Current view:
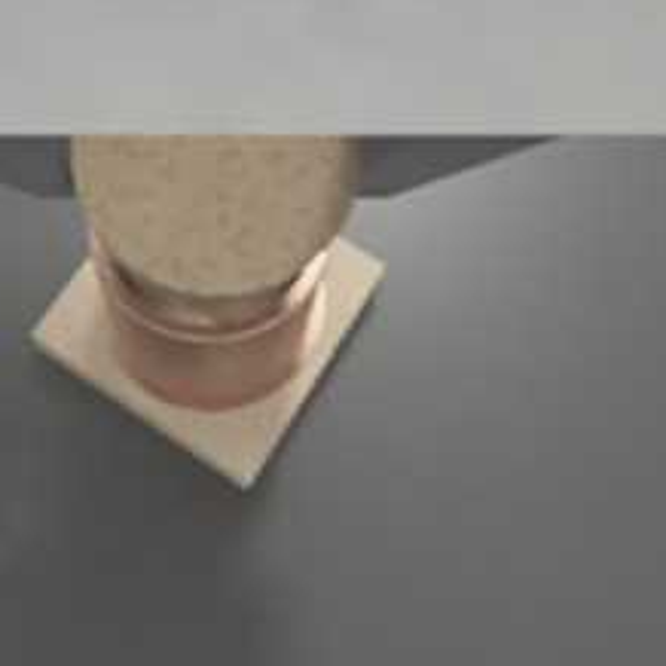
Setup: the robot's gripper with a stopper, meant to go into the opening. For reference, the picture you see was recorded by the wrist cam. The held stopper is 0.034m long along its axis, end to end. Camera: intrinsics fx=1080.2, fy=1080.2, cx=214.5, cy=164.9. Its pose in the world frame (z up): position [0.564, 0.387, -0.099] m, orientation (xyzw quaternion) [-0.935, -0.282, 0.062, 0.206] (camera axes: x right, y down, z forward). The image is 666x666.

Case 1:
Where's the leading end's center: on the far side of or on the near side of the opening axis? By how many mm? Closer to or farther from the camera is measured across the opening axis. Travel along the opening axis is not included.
0.3 mm to the far side
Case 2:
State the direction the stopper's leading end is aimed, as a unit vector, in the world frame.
[-0.17, 0.12, -0.98]
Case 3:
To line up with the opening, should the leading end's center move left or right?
Right
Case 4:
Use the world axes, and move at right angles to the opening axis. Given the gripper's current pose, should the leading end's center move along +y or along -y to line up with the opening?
+y
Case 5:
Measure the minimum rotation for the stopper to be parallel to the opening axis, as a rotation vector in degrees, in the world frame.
[-7, -10, 0]
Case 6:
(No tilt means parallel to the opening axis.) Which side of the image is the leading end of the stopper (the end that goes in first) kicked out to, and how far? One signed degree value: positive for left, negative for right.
4°
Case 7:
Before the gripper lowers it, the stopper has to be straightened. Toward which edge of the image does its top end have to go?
Left
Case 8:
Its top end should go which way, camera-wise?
Away from the camera.
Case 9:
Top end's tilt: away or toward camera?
toward
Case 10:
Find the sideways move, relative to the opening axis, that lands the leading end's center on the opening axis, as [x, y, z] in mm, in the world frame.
[1.5, 0.7, 0.0]
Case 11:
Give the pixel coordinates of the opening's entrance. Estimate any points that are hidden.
(209, 220)
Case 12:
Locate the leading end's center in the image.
(198, 209)
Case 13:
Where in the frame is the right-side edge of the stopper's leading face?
(280, 208)
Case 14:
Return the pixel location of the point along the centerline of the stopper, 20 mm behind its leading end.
(208, 178)
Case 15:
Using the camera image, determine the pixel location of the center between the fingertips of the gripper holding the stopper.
(215, 181)
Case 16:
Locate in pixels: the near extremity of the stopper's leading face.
(198, 292)
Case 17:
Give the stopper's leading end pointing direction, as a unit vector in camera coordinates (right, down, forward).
[-0.08, 0.24, 0.97]
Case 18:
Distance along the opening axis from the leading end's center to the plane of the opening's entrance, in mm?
3.8 mm
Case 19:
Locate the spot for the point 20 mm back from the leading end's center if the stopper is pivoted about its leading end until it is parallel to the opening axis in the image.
(196, 148)
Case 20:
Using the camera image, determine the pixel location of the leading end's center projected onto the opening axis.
(209, 210)
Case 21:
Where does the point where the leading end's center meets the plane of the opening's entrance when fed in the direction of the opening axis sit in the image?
(198, 219)
